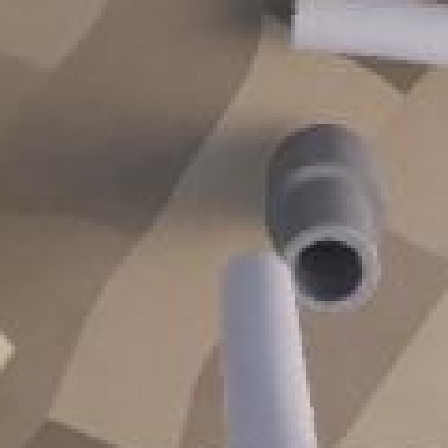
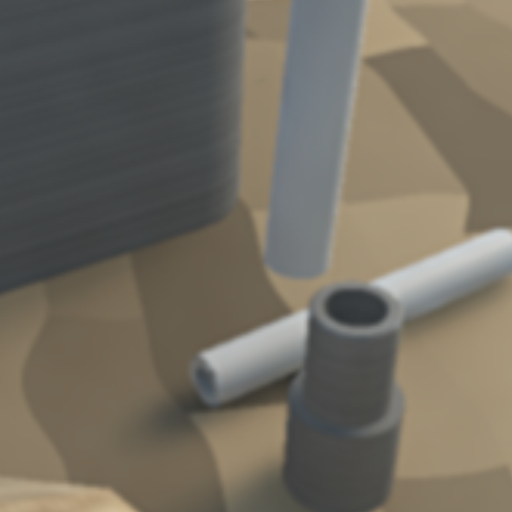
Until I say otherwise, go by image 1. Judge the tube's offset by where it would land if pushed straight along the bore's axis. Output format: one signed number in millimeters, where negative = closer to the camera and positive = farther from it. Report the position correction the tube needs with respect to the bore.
3.2
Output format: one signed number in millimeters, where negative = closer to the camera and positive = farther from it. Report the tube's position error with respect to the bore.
-3.2
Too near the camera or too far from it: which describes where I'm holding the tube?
Too near the camera.
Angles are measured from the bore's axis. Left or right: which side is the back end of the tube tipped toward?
Right
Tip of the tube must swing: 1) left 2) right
2
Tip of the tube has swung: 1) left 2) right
1
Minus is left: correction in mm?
9.1 mm
